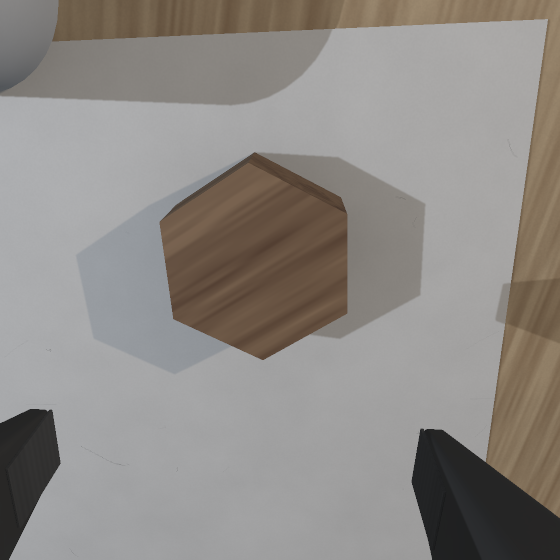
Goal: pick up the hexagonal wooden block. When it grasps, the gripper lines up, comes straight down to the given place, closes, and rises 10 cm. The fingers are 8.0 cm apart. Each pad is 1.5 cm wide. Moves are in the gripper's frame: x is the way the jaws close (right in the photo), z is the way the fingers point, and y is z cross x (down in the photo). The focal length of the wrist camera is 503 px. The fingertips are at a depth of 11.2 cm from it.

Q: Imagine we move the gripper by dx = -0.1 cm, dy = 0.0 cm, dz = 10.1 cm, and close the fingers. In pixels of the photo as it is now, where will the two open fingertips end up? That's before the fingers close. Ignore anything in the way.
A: [163, 275] and [359, 284]

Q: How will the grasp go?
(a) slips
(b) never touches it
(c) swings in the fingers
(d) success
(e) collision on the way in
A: d

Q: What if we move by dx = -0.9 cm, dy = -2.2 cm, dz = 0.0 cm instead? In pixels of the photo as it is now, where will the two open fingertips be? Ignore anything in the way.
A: [1, 348] and [387, 366]
